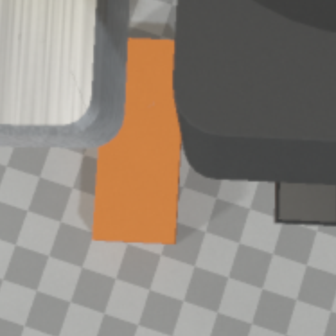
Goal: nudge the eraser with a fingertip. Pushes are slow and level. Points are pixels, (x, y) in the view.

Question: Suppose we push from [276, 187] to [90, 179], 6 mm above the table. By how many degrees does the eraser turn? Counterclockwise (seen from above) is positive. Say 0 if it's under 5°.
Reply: -46

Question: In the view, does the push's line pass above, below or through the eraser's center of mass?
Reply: Below it

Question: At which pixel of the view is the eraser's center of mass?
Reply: [141, 140]
